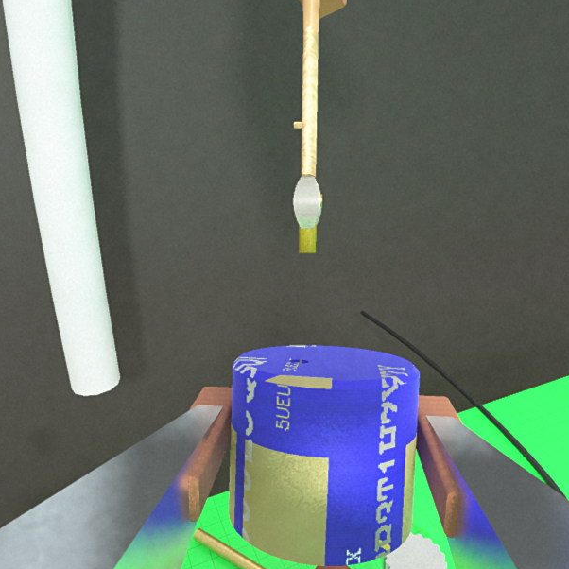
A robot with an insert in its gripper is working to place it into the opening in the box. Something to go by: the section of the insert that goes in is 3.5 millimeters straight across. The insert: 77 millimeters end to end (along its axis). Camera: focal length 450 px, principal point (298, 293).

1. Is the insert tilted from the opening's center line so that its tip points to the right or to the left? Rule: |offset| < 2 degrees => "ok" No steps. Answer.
ok

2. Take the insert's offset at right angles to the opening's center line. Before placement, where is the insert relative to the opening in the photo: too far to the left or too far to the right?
It's too far to the right.

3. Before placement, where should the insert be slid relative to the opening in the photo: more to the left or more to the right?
It should be slid more to the left.

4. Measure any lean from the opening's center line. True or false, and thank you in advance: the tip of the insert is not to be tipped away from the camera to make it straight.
True

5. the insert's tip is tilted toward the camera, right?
no

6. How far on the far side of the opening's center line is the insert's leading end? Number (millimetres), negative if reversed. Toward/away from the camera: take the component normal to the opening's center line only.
2
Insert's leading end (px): (307, 252)
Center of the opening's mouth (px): (299, 361)
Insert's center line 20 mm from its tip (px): (308, 155)
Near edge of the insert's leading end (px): (307, 252)
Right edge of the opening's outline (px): (308, 361)
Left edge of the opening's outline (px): (289, 361)
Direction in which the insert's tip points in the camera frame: [-0.01, 1.00, 0.09]
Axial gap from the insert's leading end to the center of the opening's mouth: 23 mm
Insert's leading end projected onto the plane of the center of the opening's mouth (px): (303, 359)
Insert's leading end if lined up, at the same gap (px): (303, 252)
